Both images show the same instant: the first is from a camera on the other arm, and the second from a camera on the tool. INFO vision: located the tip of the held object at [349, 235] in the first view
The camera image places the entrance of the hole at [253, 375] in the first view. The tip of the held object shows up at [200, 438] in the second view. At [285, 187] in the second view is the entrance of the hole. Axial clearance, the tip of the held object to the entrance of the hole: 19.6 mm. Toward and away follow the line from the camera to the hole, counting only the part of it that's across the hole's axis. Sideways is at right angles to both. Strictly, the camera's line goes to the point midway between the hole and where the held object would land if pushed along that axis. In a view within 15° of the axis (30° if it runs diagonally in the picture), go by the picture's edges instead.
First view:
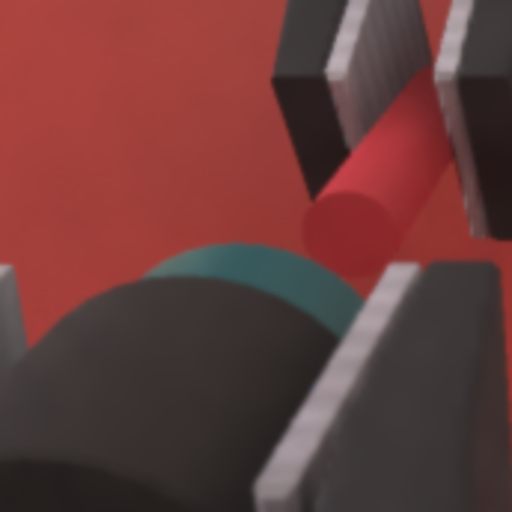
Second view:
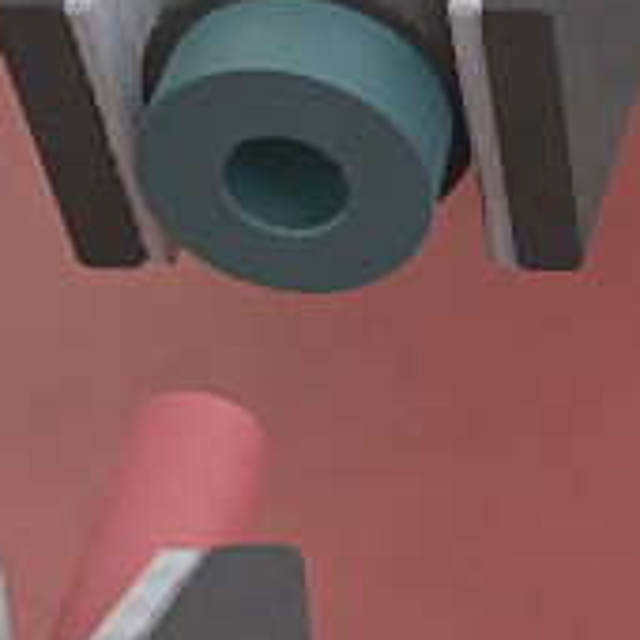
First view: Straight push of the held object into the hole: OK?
Yes. It's lined up and straight, so slide it straight in.
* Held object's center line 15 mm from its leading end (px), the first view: [403, 158]
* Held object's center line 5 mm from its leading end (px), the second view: [174, 515]
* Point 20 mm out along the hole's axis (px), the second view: [198, 445]
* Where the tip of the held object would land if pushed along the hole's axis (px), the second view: [284, 185]
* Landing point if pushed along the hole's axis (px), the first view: [252, 373]
